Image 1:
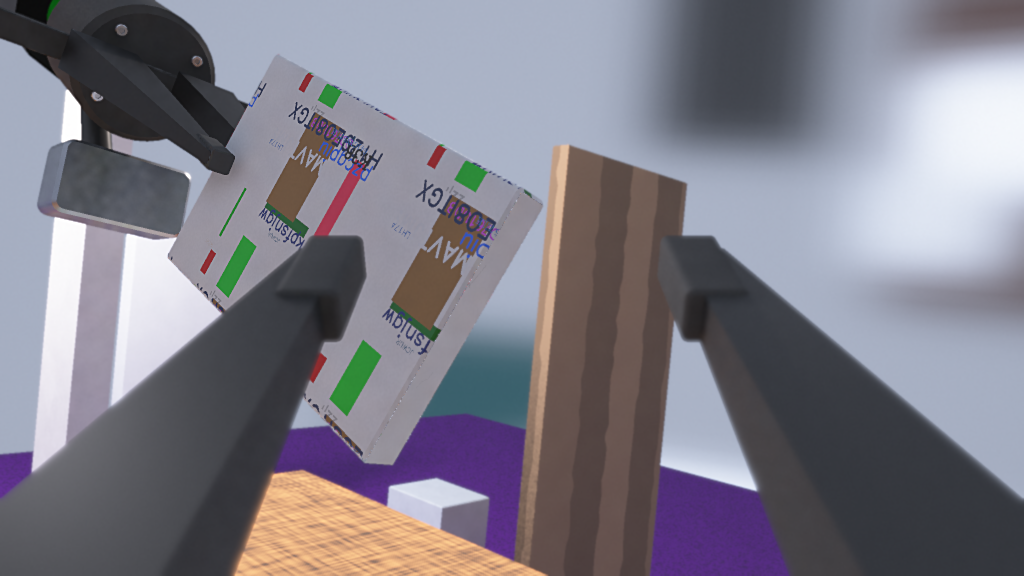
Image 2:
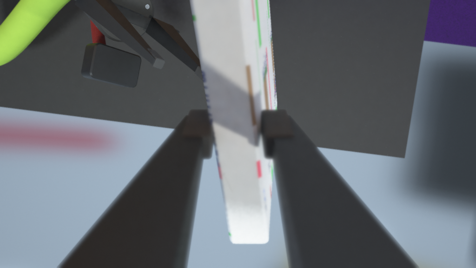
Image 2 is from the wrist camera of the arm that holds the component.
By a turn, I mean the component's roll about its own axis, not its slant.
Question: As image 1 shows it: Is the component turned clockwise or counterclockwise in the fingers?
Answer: Clockwise
